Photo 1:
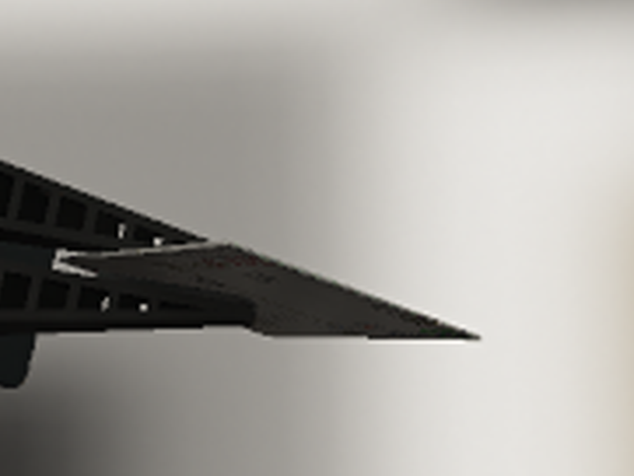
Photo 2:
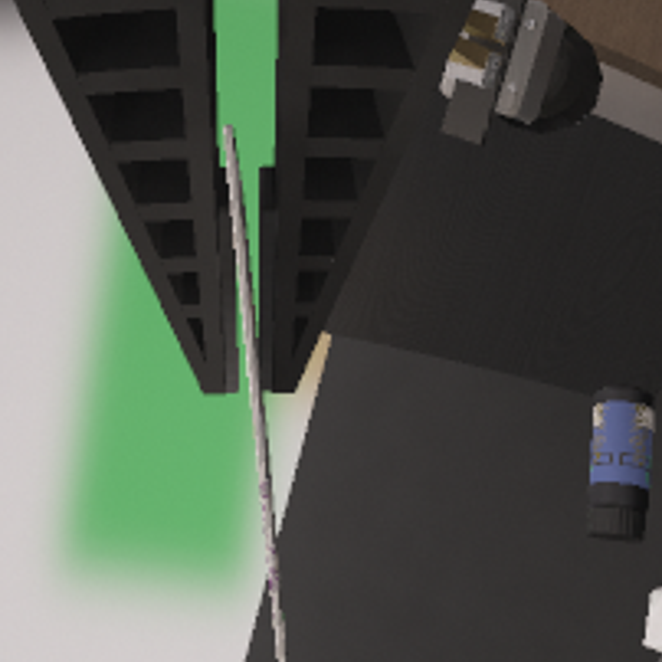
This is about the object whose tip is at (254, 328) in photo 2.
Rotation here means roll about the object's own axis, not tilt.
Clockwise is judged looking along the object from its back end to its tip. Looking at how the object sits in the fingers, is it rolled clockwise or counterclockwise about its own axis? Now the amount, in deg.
counterclockwise, 5.0°

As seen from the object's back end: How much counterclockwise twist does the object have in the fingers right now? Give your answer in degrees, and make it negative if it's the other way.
5.0

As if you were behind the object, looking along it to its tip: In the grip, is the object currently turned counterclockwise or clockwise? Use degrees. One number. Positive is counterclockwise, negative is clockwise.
5.0

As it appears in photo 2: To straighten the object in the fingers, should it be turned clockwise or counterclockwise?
clockwise
